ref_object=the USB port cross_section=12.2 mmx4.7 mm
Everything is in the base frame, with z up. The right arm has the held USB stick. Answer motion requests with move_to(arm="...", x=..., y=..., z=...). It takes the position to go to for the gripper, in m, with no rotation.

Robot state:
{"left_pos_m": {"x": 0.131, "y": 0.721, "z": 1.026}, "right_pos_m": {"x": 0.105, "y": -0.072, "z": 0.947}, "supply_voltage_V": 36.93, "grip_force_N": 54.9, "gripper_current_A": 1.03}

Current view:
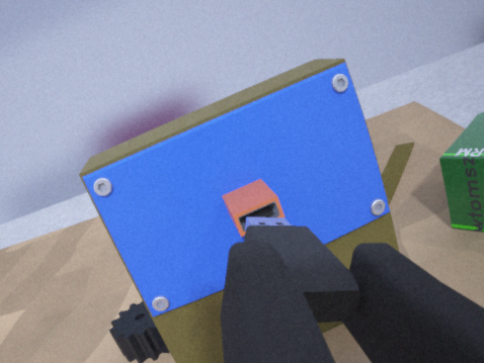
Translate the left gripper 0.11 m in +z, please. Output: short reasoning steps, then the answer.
Now at {"x": 0.131, "y": 0.721, "z": 1.026}
Move by {"x": 0.000, "y": 0.000, "z": 0.110}
x: 0.131 + 0.000 = 0.131
y: 0.721 + 0.000 = 0.721
z: 1.026 + 0.110 = 1.136
Final answer: move_to(arm="left", x=0.131, y=0.721, z=1.136)
